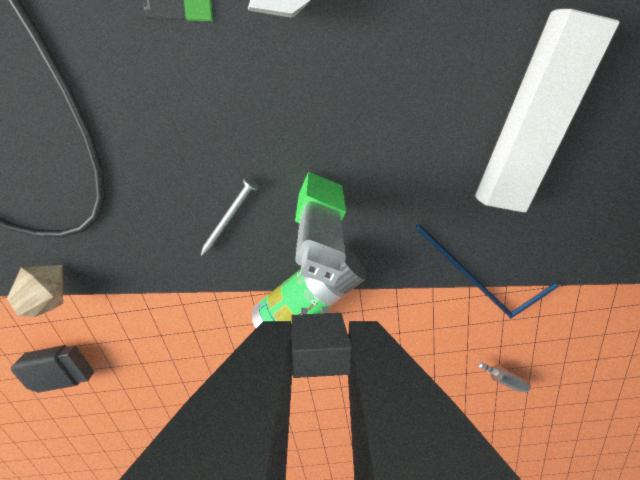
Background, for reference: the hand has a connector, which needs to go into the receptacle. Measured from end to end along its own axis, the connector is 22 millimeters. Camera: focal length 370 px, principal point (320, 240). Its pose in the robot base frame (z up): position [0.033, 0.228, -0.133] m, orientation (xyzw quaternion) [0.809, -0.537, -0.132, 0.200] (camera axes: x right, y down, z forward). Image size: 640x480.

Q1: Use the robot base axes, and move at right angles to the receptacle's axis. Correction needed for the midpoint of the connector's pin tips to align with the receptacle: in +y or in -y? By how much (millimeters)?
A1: 2 mm -y
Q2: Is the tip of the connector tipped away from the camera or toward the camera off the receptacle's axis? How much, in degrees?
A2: 11 deg away
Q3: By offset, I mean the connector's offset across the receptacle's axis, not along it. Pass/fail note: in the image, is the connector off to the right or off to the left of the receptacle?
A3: Off to the left
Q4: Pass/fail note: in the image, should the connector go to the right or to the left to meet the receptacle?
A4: To the right
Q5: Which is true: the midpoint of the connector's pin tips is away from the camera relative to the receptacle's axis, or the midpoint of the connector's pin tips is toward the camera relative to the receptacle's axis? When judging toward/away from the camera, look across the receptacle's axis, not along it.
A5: Toward
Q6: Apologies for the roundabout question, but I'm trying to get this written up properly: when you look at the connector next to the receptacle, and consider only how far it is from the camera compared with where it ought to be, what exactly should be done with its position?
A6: Move it farther from the camera
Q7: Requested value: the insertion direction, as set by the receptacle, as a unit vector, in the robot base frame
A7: [0.00, 0.00, -1.00]
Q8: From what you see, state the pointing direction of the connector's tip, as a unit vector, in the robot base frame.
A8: [-0.21, 0.00, -0.98]
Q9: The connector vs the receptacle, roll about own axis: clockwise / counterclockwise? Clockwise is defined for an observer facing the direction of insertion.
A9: Counterclockwise
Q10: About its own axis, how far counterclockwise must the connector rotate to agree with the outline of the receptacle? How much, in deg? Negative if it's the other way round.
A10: -23
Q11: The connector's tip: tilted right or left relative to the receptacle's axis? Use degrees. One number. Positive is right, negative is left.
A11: -5
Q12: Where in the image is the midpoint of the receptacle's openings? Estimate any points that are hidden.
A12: (320, 273)
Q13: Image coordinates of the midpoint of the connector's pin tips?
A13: (314, 309)
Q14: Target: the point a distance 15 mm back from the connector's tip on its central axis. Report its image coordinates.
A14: (319, 343)
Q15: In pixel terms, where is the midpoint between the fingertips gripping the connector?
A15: (319, 341)
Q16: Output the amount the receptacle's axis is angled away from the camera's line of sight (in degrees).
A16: 33
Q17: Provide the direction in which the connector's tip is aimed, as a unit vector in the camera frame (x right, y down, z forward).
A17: [-0.08, -0.28, 0.96]
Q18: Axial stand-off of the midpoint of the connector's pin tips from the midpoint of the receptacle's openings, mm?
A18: 20 mm
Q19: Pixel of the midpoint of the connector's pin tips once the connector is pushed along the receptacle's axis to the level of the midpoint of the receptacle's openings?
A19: (315, 266)
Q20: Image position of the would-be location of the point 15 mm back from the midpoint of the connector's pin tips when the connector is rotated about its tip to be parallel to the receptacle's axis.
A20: (313, 355)
